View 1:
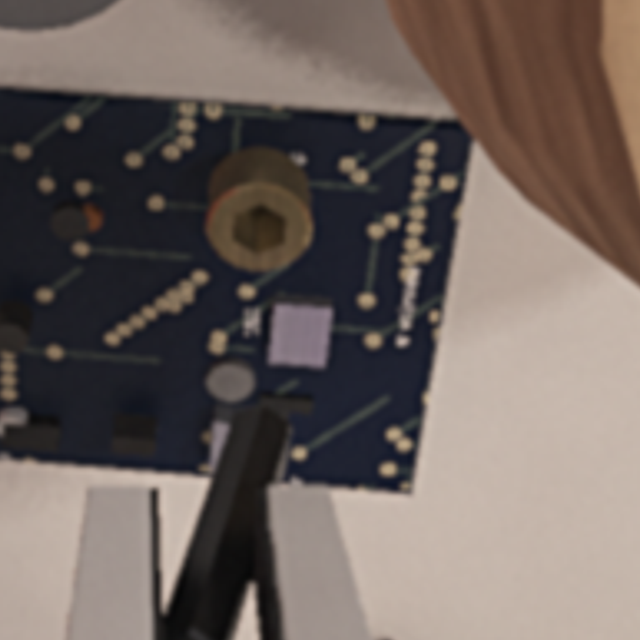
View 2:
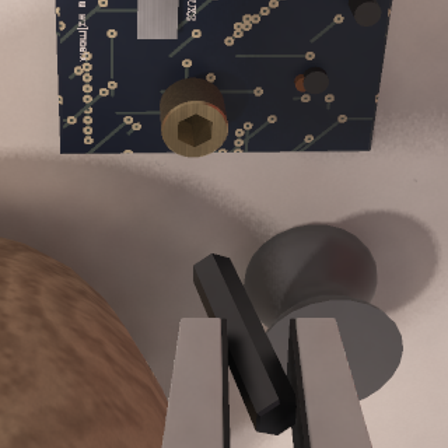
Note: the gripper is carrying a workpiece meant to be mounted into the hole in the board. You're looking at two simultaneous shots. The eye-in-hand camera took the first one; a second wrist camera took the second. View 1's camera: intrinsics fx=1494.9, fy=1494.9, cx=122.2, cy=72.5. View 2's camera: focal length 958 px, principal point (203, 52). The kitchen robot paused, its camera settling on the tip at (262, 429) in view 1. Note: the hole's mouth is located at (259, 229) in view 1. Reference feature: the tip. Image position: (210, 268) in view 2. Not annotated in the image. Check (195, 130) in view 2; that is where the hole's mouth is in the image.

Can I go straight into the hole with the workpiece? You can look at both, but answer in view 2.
Not yet. Tilt the workpiece's rear end 12° left, pivoting on its tip. Roll it 2° clockwise, as seen from its rear end. Move the workpiece 1.2 mm toward the camera. Then push it straight in.
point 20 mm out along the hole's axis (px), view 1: (259, 322)
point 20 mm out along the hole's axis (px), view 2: (202, 189)
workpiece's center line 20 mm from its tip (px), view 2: (250, 356)
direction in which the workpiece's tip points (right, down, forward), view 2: [-0.28, -0.46, 0.84]
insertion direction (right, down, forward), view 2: [-0.08, -0.47, 0.88]
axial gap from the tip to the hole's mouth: 40.3 mm
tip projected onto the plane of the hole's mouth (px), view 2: (194, 135)
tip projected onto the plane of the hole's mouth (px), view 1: (260, 221)
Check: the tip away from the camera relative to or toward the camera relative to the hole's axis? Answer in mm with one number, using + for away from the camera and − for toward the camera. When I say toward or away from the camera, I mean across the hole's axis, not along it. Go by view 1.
-1.2
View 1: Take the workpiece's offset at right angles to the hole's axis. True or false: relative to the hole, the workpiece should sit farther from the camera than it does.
True
